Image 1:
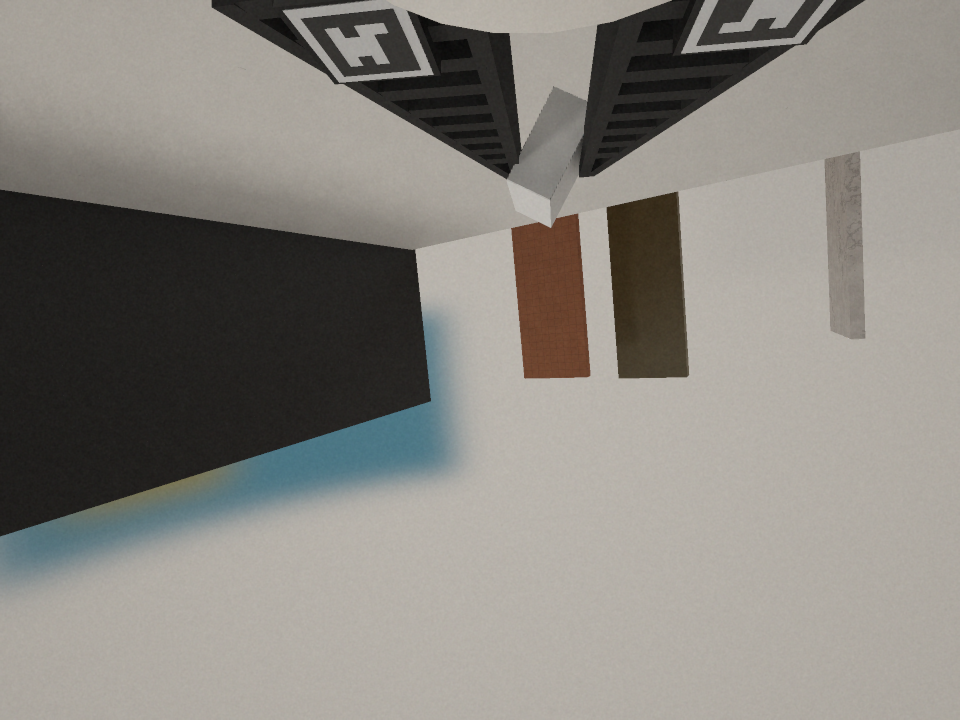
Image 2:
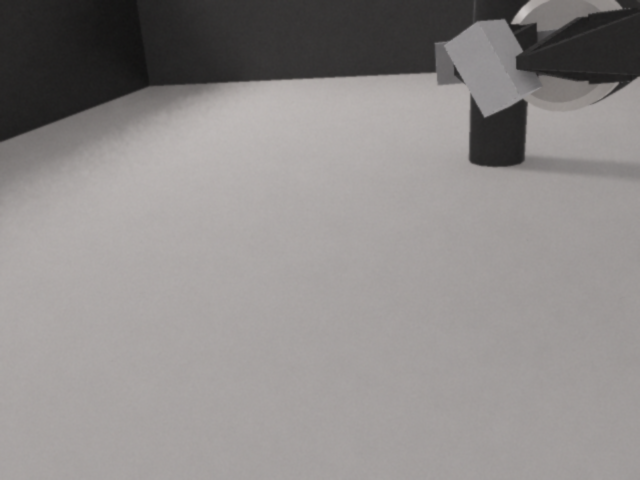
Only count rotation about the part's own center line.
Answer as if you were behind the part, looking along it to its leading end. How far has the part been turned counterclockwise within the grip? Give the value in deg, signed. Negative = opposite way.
-27

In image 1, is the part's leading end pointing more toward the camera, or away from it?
away

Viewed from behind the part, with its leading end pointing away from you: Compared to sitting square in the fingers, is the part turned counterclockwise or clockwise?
clockwise

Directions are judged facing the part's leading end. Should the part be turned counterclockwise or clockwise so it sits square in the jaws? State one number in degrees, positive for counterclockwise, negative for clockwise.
-27
